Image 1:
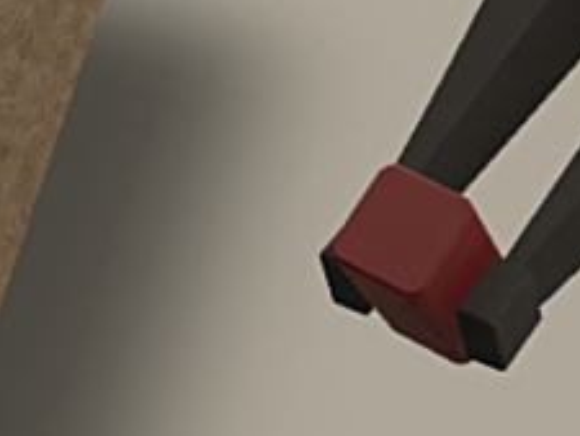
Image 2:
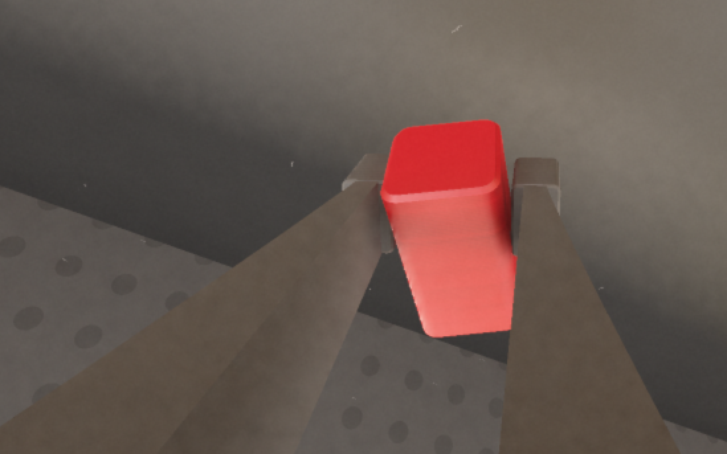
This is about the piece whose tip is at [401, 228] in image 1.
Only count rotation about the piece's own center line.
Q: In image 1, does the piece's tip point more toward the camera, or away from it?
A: Toward

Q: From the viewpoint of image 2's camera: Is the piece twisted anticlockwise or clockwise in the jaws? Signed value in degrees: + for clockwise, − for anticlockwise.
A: -4.0
